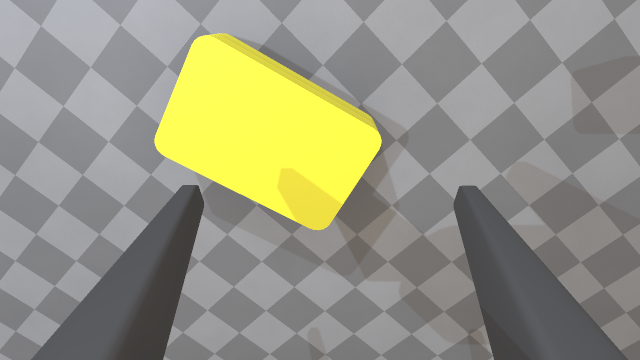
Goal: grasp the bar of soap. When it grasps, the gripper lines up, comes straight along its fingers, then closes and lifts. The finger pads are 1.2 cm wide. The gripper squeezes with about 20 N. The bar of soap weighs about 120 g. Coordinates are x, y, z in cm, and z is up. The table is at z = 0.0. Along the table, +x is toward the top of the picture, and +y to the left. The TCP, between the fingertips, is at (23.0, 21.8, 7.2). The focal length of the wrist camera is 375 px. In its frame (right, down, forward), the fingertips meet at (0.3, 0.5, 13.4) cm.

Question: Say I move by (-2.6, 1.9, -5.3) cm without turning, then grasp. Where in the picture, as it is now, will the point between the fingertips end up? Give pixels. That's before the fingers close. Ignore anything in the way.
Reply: (291, 196)

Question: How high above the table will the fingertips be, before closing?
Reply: 1.9 cm

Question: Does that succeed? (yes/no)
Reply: no

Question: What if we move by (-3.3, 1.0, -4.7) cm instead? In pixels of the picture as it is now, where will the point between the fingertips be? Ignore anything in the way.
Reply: (308, 214)
